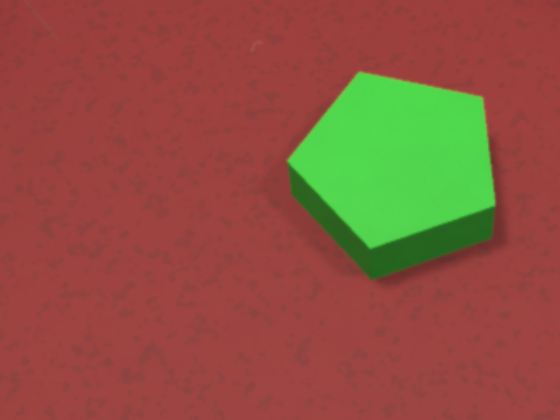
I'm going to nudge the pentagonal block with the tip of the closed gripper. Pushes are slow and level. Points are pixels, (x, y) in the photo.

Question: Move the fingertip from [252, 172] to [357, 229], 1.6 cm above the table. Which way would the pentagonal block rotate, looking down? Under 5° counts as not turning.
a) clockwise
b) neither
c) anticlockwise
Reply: c
